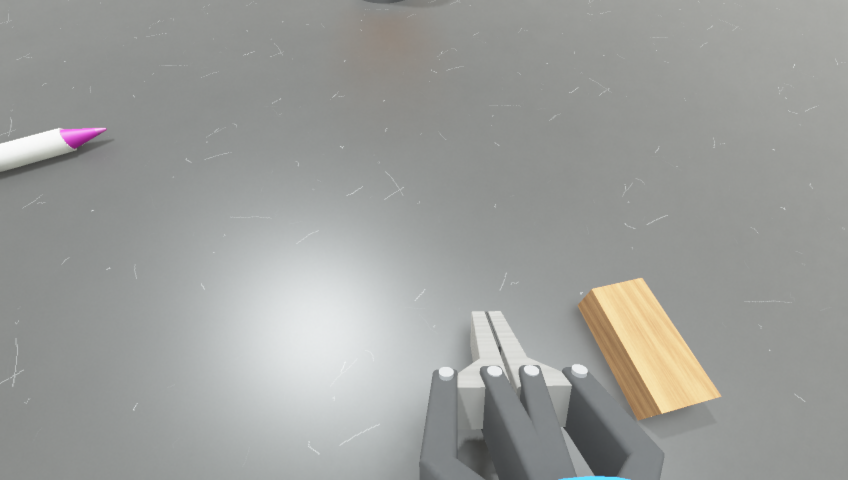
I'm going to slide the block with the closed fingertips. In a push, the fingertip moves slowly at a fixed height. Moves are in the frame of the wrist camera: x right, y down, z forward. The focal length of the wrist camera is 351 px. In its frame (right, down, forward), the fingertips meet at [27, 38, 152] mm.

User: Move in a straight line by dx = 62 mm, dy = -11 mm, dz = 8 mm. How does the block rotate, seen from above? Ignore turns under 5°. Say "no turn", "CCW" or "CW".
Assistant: CW

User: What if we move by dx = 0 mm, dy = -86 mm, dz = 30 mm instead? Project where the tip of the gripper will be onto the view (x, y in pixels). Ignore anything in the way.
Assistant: [475, 146]

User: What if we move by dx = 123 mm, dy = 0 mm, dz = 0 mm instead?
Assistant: [768, 328]

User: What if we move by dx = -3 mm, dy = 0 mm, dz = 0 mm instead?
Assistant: [477, 328]

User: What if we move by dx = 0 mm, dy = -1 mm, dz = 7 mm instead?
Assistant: [482, 322]
